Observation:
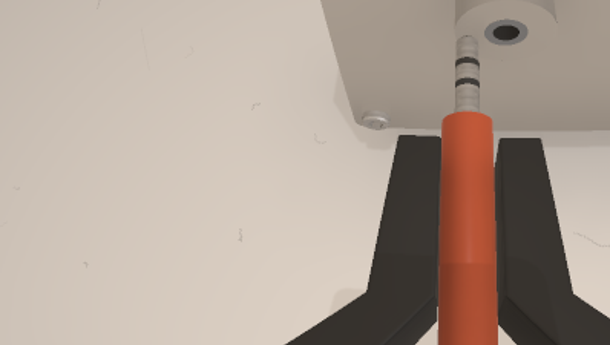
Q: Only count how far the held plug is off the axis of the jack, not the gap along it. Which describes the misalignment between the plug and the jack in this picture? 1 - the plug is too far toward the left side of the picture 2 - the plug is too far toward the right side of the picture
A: 1

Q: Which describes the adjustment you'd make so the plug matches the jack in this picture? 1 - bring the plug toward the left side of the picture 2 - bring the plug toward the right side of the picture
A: 2

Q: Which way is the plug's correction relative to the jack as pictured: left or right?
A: Right
